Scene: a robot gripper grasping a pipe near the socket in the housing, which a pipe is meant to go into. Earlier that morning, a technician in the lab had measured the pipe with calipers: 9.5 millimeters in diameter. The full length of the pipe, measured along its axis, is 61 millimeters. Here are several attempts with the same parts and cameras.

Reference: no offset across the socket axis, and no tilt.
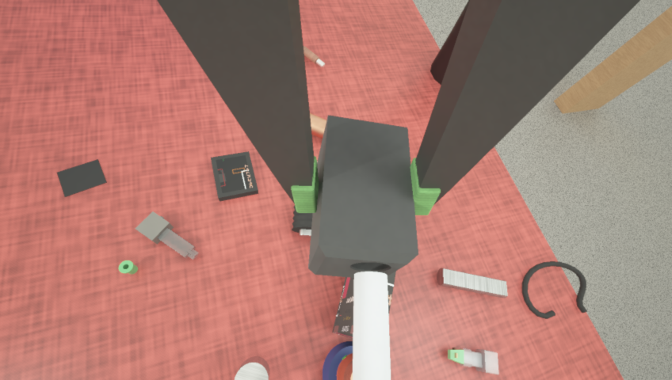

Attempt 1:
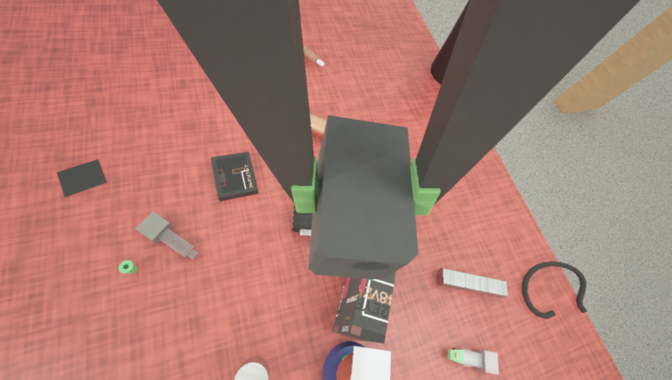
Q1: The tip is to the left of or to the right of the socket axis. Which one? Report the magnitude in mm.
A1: 0 mm

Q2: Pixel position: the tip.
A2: (372, 348)

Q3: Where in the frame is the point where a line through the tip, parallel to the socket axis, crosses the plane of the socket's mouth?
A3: (371, 267)

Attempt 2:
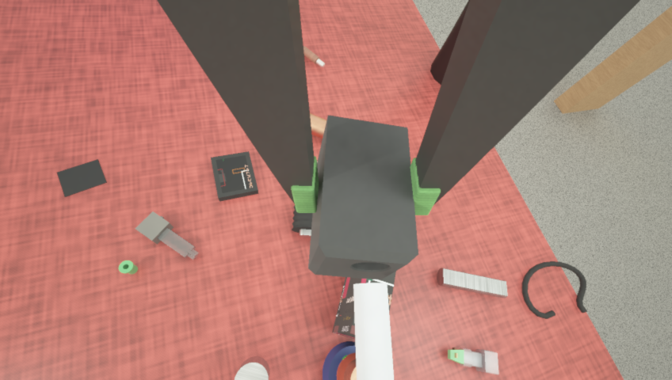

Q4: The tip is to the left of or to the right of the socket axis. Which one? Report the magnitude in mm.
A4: 0 mm

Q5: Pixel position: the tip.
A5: (370, 284)

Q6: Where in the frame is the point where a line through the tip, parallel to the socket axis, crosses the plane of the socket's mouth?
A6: (369, 267)

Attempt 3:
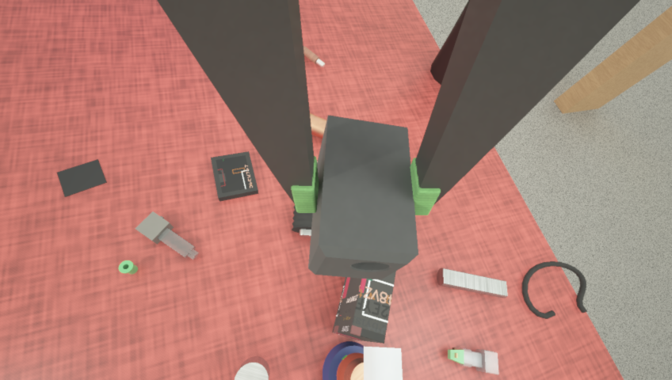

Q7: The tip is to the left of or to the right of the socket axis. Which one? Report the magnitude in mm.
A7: 3 mm right

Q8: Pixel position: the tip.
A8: (382, 347)

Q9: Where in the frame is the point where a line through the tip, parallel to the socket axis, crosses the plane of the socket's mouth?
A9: (380, 266)

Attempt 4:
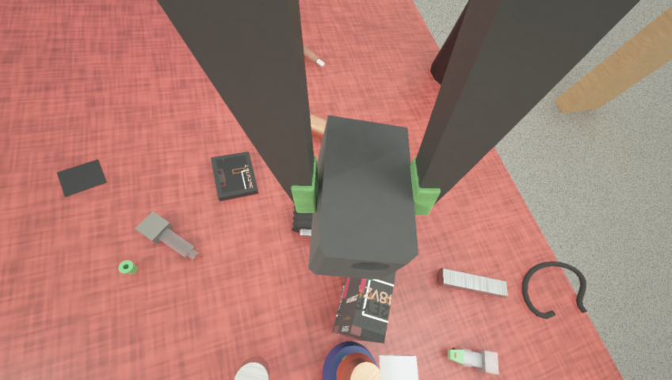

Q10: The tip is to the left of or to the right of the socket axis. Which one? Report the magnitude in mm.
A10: 7 mm right

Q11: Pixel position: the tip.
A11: (397, 355)

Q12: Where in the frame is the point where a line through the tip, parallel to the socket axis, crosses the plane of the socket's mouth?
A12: (393, 269)

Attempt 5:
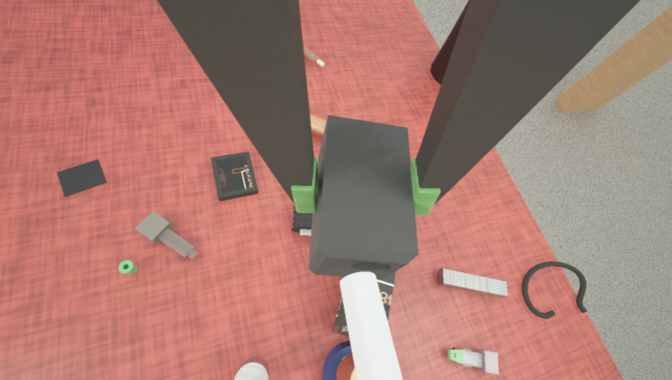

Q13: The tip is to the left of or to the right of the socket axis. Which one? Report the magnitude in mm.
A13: 3 mm left

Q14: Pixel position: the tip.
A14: (357, 280)

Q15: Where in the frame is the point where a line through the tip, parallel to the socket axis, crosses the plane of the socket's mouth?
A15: (357, 259)
